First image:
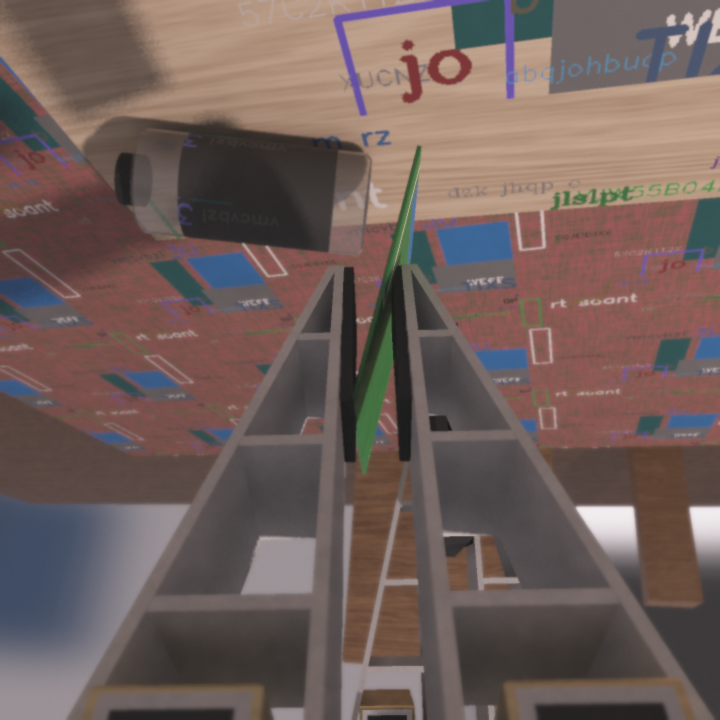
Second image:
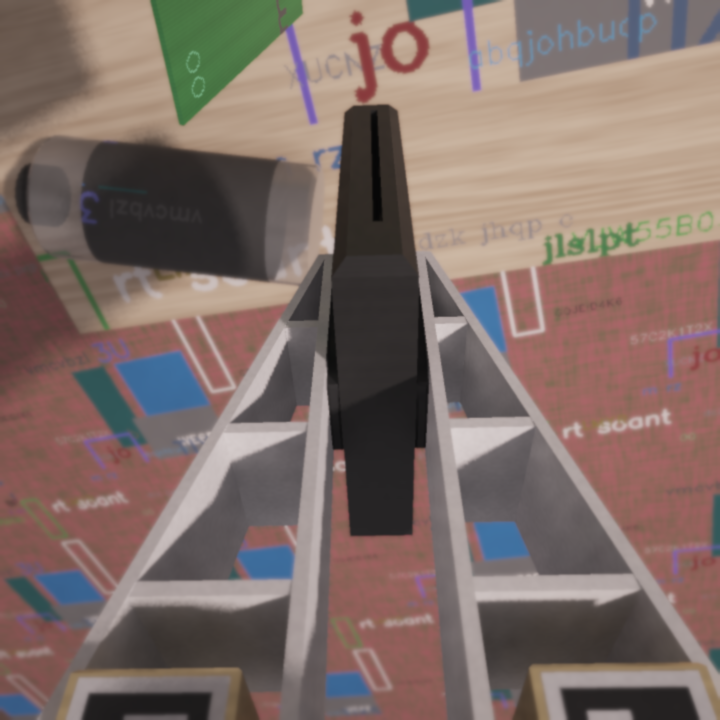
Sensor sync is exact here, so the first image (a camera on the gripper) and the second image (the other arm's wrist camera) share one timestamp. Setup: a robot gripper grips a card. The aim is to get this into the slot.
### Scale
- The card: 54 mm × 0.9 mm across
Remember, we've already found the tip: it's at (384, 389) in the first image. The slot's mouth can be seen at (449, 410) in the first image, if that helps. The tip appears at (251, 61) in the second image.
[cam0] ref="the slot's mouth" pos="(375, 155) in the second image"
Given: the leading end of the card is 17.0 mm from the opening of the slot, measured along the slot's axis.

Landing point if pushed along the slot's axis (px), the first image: (384, 407)
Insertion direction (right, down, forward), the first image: [0.03, 0.39, 0.92]
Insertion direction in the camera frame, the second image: [0.04, 0.78, 0.62]
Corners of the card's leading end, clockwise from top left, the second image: (183, 122), (297, 16), (301, 16), (189, 122)
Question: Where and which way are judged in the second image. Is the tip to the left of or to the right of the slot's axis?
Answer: Left
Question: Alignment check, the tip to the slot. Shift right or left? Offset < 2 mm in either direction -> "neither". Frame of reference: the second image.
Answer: Right
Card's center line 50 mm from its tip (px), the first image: (386, 334)
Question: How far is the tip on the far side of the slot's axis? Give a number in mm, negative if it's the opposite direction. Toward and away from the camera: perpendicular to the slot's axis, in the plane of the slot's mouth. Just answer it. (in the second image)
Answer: 3.5
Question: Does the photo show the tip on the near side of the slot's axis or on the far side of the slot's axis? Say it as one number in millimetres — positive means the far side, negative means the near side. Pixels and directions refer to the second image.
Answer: 3.5
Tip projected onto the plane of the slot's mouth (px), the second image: (263, 156)
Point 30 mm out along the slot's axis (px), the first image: (458, 377)
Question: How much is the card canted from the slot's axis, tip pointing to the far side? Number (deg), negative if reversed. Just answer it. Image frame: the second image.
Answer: 5
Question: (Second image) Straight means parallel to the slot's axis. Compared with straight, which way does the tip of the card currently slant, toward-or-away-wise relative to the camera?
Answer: Away from the camera
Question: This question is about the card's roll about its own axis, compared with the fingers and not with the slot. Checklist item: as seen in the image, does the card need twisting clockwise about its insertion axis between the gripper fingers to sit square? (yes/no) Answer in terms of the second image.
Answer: No
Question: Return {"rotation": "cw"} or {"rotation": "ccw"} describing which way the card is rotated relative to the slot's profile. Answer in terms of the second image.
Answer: {"rotation": "cw"}
